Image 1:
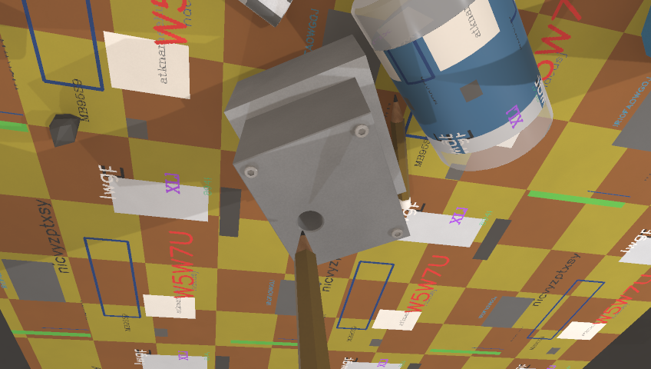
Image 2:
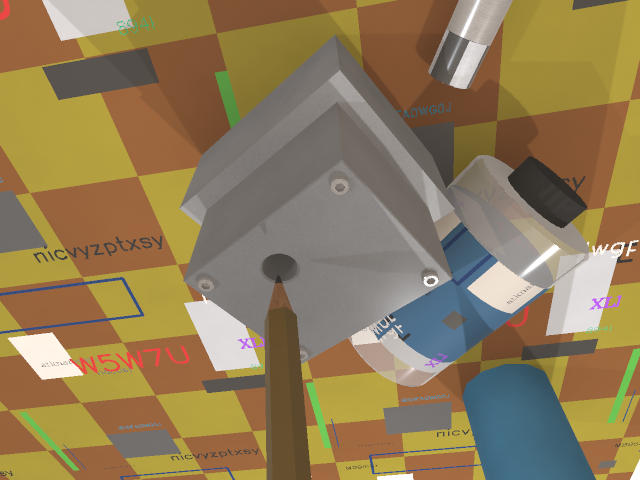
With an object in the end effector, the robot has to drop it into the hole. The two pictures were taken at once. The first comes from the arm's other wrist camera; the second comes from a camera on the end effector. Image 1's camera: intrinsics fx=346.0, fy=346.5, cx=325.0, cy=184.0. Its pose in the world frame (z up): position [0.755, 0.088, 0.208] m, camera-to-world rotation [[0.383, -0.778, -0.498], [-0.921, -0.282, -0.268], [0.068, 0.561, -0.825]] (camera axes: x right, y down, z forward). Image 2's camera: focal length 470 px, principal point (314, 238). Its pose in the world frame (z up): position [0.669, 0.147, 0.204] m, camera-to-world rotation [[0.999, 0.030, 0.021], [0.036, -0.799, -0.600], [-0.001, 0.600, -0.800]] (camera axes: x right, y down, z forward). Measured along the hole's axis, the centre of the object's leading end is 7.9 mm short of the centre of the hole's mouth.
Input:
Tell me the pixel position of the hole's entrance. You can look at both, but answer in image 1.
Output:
(310, 221)
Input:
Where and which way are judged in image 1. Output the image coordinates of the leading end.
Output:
(302, 231)
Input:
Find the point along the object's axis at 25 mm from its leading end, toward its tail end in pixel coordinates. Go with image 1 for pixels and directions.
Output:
(306, 272)
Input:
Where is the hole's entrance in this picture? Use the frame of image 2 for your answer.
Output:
(279, 269)
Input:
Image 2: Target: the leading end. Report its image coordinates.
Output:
(278, 276)
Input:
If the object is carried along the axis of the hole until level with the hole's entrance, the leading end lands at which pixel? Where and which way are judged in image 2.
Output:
(279, 259)
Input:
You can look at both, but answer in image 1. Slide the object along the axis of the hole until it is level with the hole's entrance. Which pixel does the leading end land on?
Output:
(302, 219)
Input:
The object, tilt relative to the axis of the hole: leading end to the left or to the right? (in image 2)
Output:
left
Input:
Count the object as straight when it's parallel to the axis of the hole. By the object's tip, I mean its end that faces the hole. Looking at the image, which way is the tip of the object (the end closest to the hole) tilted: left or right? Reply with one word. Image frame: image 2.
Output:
left
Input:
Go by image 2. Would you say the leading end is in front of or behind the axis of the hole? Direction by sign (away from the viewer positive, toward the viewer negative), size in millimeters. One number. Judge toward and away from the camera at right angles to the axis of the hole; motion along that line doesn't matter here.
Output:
-3.8
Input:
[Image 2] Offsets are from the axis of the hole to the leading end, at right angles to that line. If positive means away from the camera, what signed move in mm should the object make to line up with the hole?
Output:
+3.8 mm
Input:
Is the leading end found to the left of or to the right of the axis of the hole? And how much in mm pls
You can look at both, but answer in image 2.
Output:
left, 0.3 mm
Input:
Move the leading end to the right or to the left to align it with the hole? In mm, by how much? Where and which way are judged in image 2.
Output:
right, 0.3 mm
